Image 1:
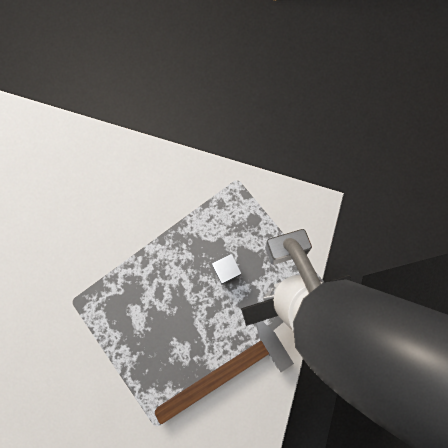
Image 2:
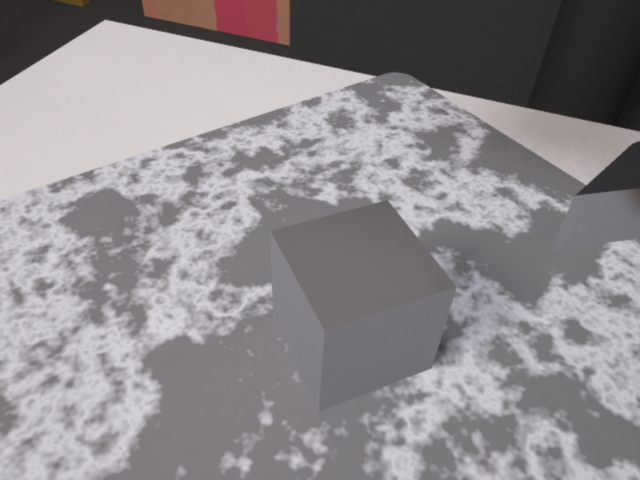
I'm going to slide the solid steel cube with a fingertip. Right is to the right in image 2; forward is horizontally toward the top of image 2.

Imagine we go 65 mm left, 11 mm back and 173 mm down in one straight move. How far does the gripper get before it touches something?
All the way
